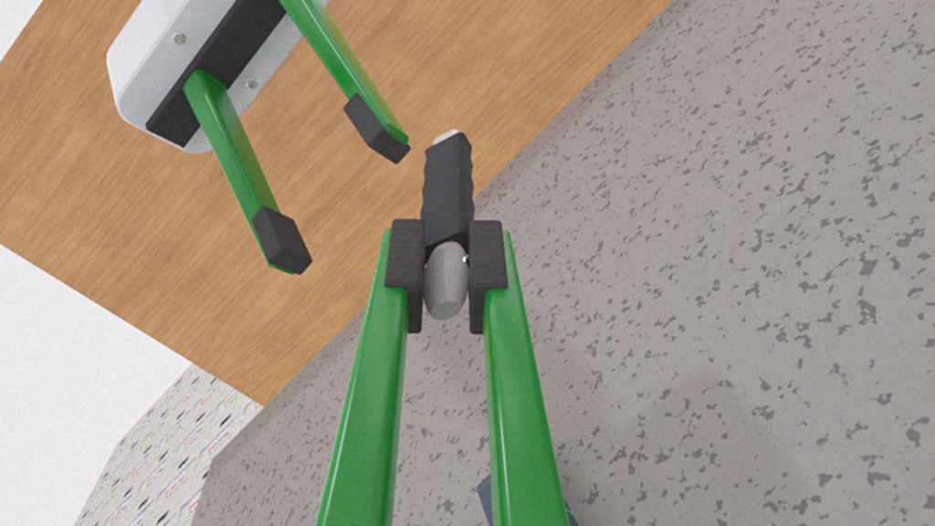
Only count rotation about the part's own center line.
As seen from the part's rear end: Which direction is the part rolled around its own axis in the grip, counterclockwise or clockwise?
counterclockwise
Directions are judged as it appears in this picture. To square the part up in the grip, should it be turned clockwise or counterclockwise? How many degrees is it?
31° clockwise
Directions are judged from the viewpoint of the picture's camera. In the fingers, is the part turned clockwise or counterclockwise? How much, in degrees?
31° counterclockwise
